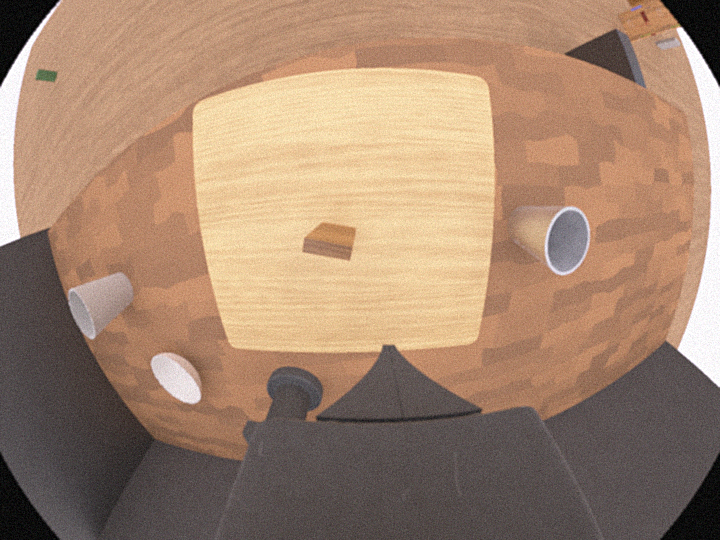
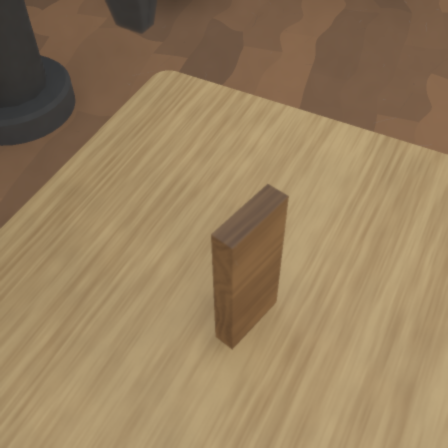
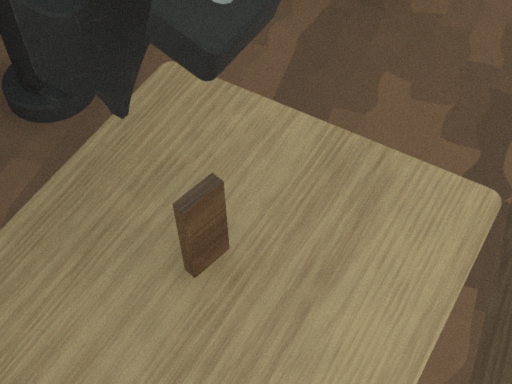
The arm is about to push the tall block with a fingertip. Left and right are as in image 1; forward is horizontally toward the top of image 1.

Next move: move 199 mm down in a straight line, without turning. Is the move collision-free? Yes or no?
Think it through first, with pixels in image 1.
Path of the gripper's tip: (387, 351) to (373, 243)
Height above the table: 197 mm to -2 mm
After 150 mm, a finger hits the tall block at (351, 255).
Answer: No
